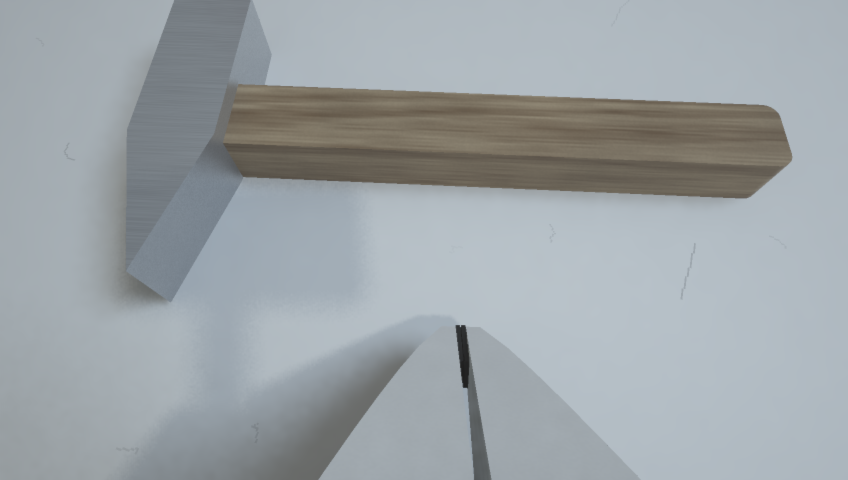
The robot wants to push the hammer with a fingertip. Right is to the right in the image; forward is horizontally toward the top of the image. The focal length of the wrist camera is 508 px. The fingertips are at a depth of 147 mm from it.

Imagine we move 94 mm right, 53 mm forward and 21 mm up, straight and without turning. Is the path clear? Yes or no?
Yes

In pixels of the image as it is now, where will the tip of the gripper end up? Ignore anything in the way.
[775, 143]

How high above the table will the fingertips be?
39 mm

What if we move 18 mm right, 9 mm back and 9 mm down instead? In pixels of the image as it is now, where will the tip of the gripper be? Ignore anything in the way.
[519, 373]

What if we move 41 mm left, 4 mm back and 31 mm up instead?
[292, 320]
